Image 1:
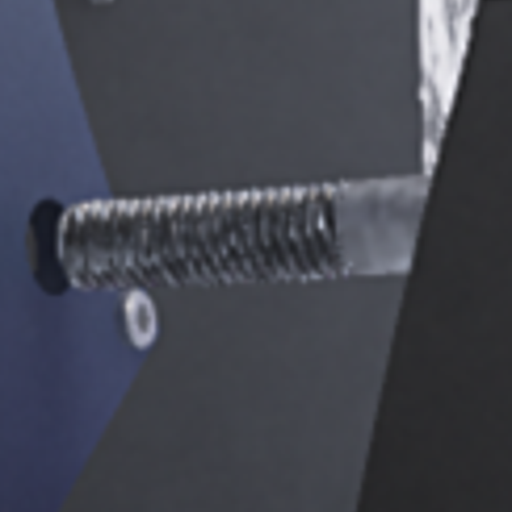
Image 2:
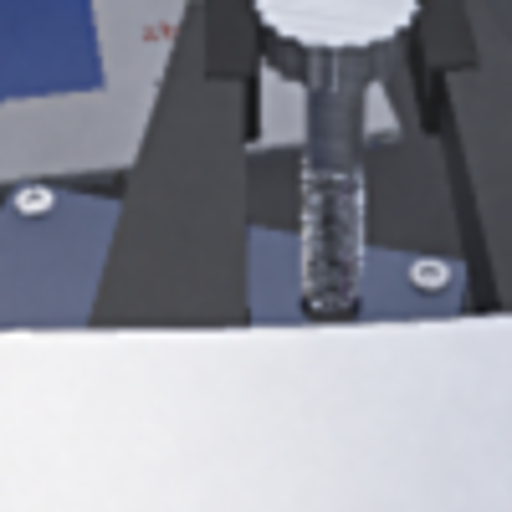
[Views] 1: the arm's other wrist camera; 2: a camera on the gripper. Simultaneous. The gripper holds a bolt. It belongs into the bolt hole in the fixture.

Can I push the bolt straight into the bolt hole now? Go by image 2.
Yes. It's lined up and straight, so push it straight in.
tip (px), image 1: (78, 246)
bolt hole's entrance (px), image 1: (52, 247)
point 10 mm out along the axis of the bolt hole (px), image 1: (148, 242)
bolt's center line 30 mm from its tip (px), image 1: (399, 224)
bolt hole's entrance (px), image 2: (330, 304)
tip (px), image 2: (331, 291)
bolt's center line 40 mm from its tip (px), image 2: (335, 68)
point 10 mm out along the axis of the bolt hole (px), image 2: (331, 255)
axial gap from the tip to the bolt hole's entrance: 3 mm
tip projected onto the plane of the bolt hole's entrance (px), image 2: (330, 304)
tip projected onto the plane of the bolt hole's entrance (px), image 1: (52, 248)
